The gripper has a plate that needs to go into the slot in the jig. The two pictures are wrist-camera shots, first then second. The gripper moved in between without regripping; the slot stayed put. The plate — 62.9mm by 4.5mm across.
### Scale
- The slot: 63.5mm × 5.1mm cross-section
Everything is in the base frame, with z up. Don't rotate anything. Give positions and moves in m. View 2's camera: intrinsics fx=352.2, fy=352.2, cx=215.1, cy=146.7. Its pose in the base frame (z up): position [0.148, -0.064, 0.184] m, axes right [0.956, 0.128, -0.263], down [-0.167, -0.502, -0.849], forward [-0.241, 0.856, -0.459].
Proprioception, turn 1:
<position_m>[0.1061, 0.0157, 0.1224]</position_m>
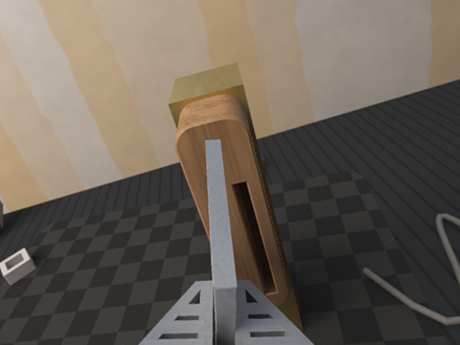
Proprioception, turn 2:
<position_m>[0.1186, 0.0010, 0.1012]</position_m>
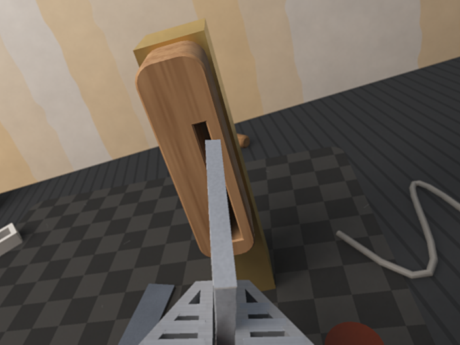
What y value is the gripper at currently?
0.0010

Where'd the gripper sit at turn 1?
[0.1061, 0.0157, 0.1224]
